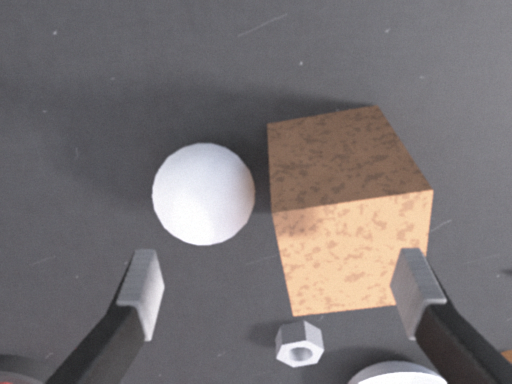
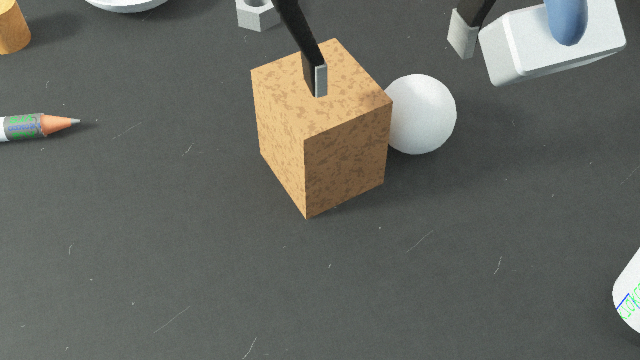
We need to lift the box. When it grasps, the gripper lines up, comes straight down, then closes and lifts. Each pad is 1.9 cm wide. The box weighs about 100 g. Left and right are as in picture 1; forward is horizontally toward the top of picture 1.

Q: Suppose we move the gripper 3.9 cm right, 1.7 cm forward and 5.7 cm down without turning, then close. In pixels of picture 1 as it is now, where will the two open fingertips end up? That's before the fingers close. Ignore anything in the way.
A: [262, 155] and [448, 153]

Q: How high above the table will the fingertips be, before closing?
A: 5.2 cm

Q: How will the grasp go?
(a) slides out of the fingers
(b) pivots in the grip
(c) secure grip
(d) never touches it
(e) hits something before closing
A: c
